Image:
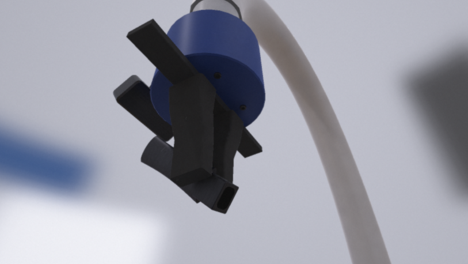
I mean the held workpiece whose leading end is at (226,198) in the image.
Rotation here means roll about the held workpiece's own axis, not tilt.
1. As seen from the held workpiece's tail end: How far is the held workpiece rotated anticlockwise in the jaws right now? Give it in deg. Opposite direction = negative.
-10
